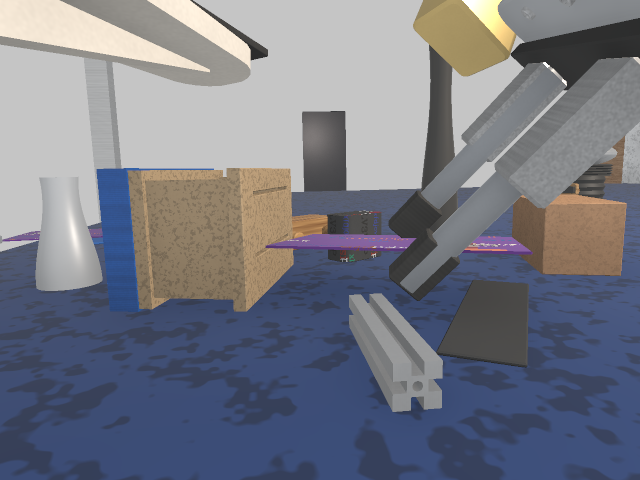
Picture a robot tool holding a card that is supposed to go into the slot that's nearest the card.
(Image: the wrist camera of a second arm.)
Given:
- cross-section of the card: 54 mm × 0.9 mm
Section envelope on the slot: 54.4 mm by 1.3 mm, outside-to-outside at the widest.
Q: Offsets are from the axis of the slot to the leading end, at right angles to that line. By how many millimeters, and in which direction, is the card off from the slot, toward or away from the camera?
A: 2.6 mm toward the camera

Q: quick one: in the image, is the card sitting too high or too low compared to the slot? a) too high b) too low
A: a

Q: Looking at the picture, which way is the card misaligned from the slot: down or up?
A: Up

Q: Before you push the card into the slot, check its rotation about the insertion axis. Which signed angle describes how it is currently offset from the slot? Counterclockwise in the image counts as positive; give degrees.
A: -4°

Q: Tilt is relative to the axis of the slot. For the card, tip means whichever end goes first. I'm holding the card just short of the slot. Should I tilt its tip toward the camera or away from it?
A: Toward the camera.

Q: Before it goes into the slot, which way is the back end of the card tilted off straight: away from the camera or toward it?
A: The back end is tilted 8° toward the camera.

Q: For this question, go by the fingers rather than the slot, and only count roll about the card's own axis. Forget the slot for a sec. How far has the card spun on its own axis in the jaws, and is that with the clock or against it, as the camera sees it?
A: 15 degrees with the clock

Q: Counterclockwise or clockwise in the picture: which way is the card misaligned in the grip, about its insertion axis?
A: clockwise

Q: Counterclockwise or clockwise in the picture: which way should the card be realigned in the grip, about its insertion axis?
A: counterclockwise
